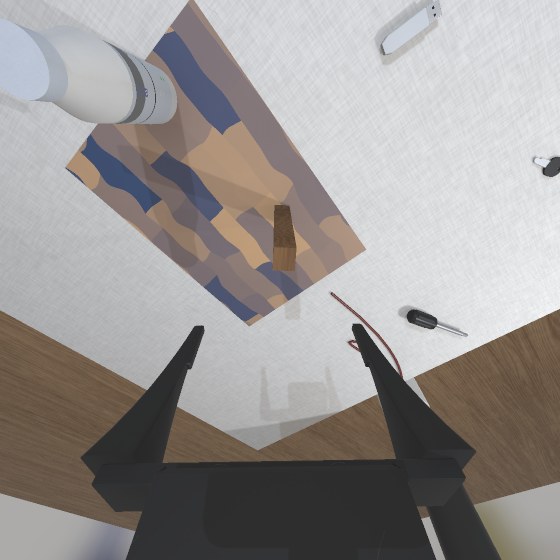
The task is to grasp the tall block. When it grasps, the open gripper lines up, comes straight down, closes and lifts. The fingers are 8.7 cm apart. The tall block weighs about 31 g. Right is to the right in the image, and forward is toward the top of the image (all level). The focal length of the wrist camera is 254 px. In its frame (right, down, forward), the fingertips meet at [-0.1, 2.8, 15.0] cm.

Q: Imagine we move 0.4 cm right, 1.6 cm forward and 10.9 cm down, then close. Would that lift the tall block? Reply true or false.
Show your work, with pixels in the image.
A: Open fingertips: [234, 234] and [328, 233]
Their height above the table: 9.5 cm
Way in: clear.
The fingers overlap it by 3.4 cm from their tips.
Width at the pads: 1.8 cm
Once gripped, the pads press on it head-on.
Weight: about 31 g
Center of mass: [282, 231], 1.0 cm horizontally from the middle of where it's gripped
The pads can hold that.
Answer: true

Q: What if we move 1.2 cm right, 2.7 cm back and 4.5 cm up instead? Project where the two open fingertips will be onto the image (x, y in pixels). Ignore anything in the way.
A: [216, 430] and [392, 428]

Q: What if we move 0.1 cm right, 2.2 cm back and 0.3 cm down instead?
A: [212, 349] and [347, 347]

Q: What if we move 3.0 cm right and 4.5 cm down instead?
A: [259, 286] and [377, 285]

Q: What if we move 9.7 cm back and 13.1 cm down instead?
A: [242, 315] and [313, 314]

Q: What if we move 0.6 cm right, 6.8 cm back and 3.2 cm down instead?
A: [233, 362] and [337, 361]

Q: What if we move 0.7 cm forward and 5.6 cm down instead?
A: [220, 270] and [334, 269]

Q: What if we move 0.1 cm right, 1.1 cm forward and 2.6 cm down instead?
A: [213, 287] and [346, 286]
